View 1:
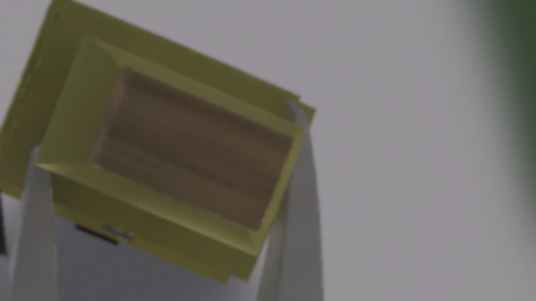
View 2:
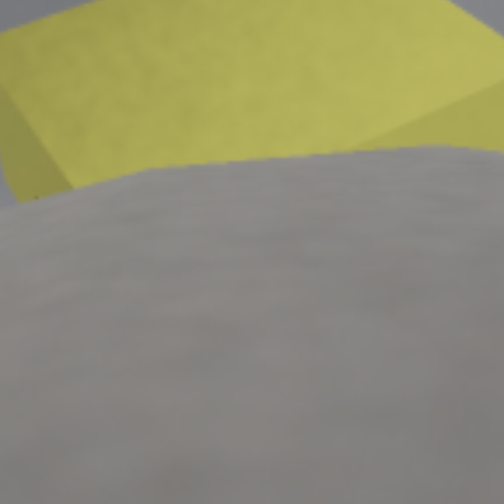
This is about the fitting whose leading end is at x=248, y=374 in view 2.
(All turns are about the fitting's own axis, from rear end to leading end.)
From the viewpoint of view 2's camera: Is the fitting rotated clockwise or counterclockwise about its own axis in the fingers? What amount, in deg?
31 degrees counterclockwise
